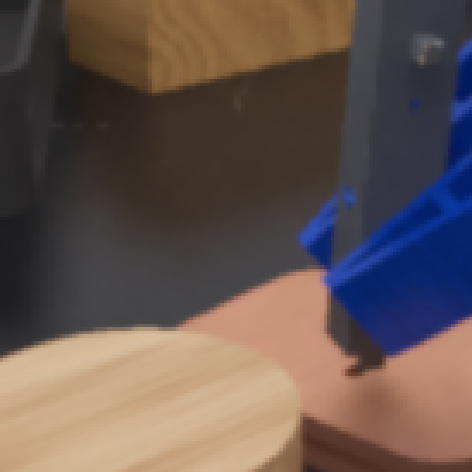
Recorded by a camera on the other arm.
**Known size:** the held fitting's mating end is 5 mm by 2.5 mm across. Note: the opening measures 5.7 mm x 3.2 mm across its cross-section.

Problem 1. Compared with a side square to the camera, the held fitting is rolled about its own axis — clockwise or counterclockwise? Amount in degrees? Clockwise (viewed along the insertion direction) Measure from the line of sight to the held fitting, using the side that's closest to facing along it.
Hard to tell from this view: probably between 1.0 deg counterclockwise and 52.0 deg counterclockwise. A closer look or another angle would help.

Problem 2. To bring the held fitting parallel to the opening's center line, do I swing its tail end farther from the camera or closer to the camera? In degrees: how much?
3.9 deg farther

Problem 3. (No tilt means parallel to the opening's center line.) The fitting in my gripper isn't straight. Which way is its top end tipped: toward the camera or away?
Toward the camera.

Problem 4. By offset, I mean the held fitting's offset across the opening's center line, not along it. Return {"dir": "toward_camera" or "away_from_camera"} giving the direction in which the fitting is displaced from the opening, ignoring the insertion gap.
{"dir": "toward_camera"}

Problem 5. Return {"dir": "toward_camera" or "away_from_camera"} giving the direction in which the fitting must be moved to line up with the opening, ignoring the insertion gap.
{"dir": "away_from_camera"}

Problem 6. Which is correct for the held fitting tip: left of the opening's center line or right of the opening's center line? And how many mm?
2.0 mm right

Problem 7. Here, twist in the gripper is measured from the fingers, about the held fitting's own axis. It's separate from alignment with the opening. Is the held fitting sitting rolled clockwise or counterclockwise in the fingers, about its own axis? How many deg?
Unclear from this view: somewhere between 27.0 deg clockwise and 24.0 deg counterclockwise. I'd look again from closer, or from another side.

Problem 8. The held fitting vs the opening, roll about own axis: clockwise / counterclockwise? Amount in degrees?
Hard to tell from this view: somewhere between 40.0 deg clockwise and 11.0 deg counterclockwise. I'd look again from closer, or from another side.

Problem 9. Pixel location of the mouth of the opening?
[358, 368]

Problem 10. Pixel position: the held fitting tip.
[370, 366]

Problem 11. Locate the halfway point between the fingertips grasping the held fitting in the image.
[344, 297]

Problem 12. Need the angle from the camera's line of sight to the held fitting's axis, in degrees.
58.3

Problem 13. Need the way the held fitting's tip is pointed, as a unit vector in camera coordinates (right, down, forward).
[-0.10, 0.89, 0.44]

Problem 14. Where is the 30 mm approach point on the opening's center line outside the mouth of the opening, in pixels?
[358, 193]

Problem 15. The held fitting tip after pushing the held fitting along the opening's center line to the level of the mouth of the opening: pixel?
[370, 374]

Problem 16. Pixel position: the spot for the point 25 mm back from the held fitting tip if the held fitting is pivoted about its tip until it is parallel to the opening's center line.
[371, 219]
